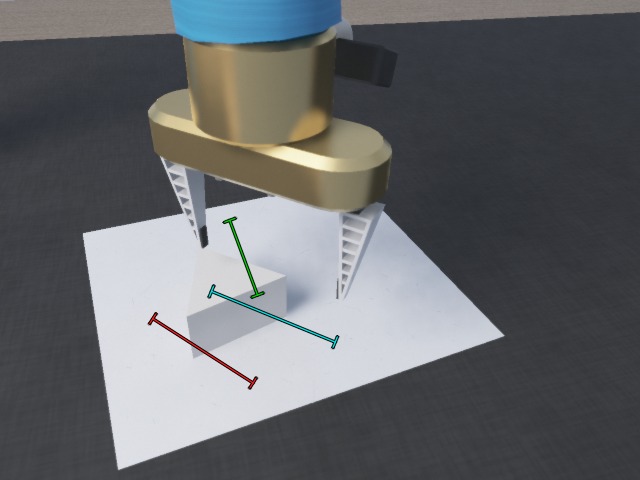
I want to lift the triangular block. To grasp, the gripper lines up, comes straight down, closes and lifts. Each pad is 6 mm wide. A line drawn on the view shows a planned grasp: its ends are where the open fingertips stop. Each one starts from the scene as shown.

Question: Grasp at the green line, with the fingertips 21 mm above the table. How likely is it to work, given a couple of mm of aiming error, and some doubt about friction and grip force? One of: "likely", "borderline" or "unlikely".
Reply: unlikely

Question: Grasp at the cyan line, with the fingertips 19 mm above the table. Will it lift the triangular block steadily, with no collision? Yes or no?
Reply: No

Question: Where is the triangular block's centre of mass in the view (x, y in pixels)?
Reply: [226, 298]
